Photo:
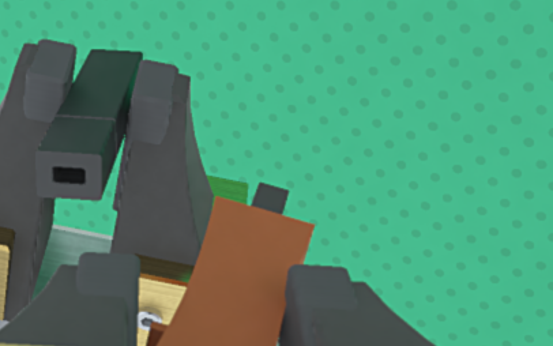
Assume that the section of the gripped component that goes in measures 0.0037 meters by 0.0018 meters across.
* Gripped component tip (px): [272, 192]
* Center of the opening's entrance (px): [68, 176]
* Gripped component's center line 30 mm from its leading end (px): [224, 335]
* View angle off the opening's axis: 28.9 degrees
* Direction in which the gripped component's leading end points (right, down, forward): [0.25, -0.42, 0.87]
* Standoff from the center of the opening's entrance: 8.5 mm
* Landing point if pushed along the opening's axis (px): [274, 160]
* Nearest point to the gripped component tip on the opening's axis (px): [54, 207]

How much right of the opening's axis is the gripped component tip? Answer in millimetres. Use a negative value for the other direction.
+24.7

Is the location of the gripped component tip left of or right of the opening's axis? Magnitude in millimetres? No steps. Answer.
Right, 24.7 mm

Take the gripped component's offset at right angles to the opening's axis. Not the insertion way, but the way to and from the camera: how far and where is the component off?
9.4 mm too close to the camera

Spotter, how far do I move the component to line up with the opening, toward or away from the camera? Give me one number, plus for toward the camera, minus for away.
-9.4 mm

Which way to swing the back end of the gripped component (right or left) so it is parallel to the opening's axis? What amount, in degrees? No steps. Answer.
Right, 7.0 degrees

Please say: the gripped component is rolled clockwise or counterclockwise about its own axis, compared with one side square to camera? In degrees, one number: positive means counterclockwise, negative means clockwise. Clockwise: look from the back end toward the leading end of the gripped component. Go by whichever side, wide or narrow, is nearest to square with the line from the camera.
+2.9

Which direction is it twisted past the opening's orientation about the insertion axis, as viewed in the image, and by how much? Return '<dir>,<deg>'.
clockwise,10.0
